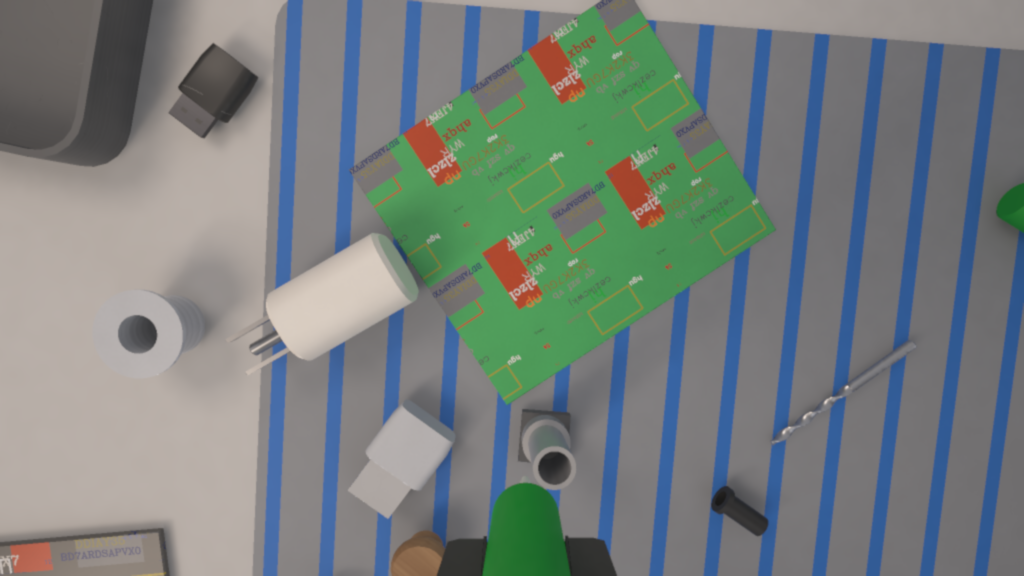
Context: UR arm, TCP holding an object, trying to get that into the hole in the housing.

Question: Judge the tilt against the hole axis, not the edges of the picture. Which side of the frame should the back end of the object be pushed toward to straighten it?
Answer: Right
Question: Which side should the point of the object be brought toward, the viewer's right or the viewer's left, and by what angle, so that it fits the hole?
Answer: The viewer's left, 1.9°
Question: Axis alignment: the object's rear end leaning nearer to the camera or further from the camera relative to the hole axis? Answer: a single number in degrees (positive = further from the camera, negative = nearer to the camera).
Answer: -1.4
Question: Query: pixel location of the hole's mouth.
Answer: (554, 468)
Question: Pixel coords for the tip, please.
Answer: (525, 479)
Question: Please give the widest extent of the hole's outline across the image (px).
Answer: 34
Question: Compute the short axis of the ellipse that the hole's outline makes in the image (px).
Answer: 33
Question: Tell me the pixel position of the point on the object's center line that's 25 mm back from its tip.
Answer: (525, 506)
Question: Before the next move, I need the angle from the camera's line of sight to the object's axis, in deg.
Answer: 15.0
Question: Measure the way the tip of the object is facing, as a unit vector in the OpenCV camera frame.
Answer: [0.01, 0.04, 1.00]
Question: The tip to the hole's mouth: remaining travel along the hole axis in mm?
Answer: 12 mm
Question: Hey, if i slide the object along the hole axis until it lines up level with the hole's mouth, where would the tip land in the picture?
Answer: (523, 468)
